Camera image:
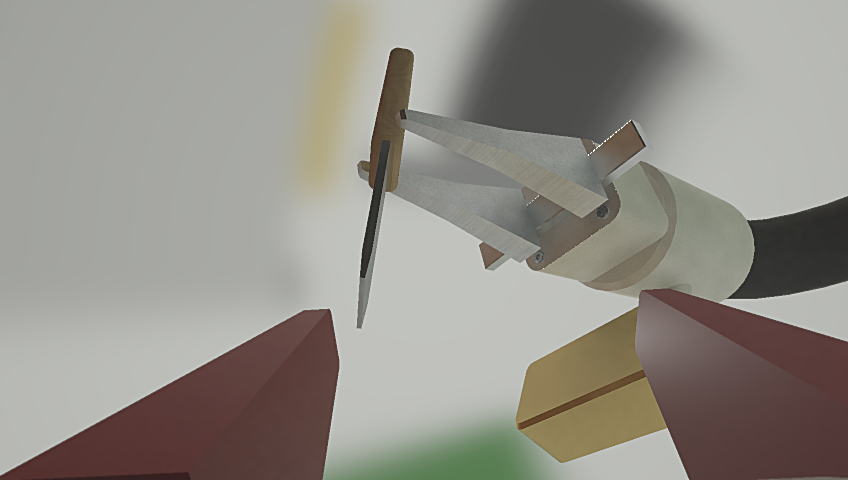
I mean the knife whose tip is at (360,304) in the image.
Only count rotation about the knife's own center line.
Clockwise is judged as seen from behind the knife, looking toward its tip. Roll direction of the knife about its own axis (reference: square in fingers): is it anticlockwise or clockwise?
clockwise

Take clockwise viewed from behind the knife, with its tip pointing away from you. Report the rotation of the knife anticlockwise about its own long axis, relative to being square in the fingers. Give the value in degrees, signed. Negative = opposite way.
-27.3

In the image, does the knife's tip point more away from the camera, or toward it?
toward
